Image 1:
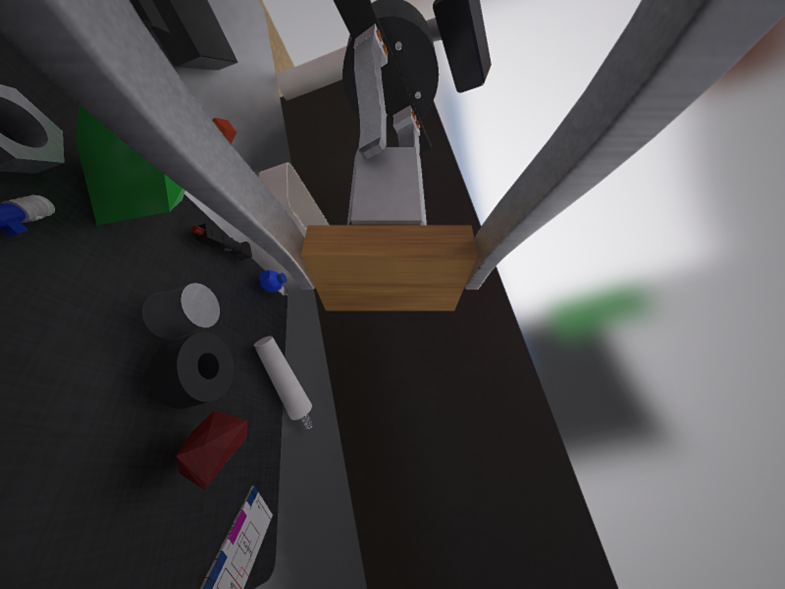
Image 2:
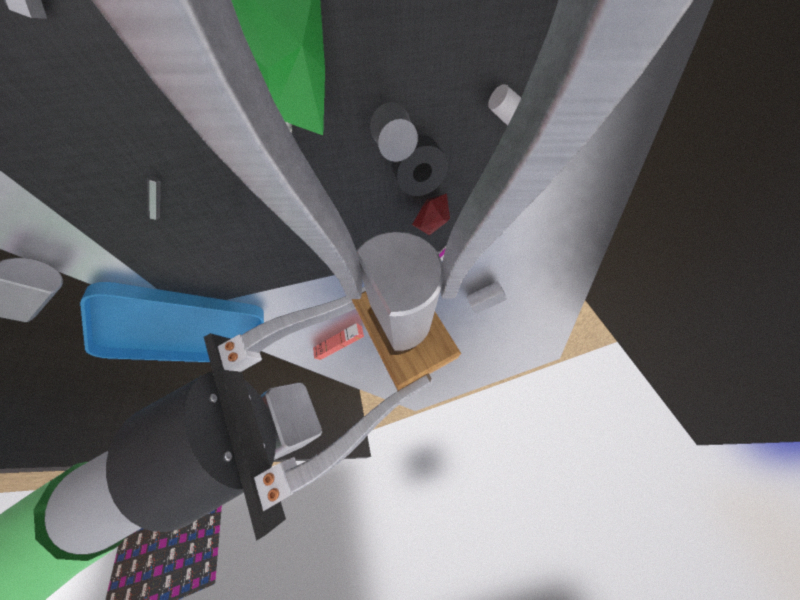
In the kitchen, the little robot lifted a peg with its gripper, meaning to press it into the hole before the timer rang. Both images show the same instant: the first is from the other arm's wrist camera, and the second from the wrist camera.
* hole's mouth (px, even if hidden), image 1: (384, 249)
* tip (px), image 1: (386, 239)
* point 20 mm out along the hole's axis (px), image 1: (384, 216)
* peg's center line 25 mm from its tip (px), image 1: (387, 202)
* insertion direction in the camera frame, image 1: [0.00, 0.86, -0.52]
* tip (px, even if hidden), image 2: (398, 319)
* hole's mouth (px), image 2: (394, 323)
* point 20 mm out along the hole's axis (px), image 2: (392, 312)
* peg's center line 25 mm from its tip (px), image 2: (397, 301)
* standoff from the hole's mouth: 8.1 mm
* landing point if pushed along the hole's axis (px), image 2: (398, 323)
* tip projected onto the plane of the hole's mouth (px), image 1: (386, 253)
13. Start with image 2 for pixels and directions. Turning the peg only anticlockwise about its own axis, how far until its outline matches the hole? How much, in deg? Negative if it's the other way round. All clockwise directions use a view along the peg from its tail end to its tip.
0
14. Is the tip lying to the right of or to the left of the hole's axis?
right
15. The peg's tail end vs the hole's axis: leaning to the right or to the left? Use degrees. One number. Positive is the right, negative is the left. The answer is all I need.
0
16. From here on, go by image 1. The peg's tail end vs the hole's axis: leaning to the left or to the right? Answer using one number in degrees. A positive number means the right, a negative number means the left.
0
